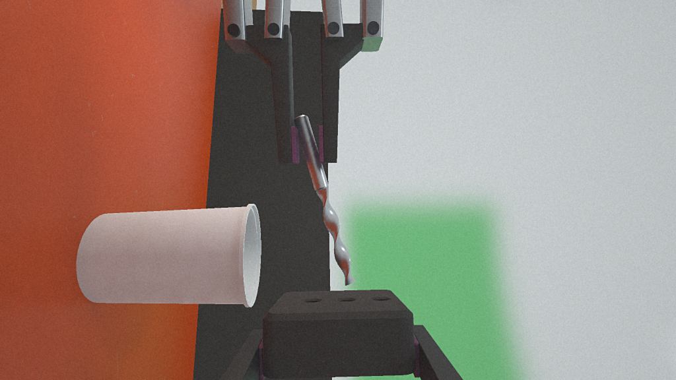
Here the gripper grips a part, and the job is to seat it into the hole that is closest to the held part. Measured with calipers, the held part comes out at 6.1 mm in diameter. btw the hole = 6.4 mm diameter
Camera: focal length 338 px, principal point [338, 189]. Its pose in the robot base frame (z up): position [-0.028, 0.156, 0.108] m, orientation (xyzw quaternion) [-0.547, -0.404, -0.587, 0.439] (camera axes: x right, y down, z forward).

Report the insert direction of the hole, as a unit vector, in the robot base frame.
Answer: [0.91, -0.41, 0.01]

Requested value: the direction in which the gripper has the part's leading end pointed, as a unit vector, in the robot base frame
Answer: [0.87, -0.40, 0.27]

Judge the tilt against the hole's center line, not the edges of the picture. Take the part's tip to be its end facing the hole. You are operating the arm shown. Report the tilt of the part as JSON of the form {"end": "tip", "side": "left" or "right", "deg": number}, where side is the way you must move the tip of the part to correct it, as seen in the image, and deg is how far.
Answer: {"end": "tip", "side": "left", "deg": 15}

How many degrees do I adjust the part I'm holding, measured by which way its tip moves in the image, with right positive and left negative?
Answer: -15°

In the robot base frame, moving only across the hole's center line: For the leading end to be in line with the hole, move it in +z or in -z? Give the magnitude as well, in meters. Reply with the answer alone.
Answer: -z, 0.0019 m

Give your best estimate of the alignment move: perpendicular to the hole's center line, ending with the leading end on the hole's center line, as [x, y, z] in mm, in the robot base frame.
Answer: [-0.8, -1.9, -1.9]
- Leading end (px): [350, 283]
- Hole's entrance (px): [346, 299]
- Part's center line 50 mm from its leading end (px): [315, 166]
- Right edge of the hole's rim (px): [354, 299]
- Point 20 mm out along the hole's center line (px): [345, 248]
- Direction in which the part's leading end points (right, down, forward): [0.29, 0.95, -0.11]
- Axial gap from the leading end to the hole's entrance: 0.0059 m
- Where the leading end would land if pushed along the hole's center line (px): [350, 298]
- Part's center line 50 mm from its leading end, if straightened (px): [346, 161]
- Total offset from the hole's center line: 0.0028 m
